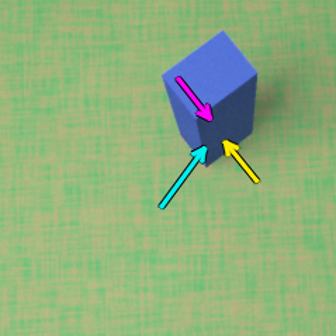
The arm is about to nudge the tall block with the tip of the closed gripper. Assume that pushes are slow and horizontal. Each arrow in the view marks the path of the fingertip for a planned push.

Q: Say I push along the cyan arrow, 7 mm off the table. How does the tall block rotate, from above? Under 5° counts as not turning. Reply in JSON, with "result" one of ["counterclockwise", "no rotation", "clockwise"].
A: {"result": "no rotation"}
